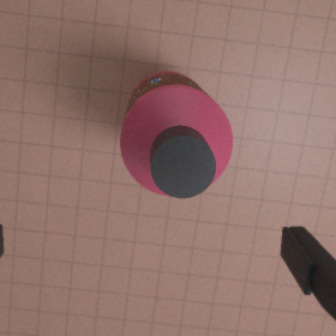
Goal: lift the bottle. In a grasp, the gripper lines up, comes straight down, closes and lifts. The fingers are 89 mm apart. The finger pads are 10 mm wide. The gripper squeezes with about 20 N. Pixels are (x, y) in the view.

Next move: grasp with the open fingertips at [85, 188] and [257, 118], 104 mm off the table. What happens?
It's held firmly, and lifts cleanly.
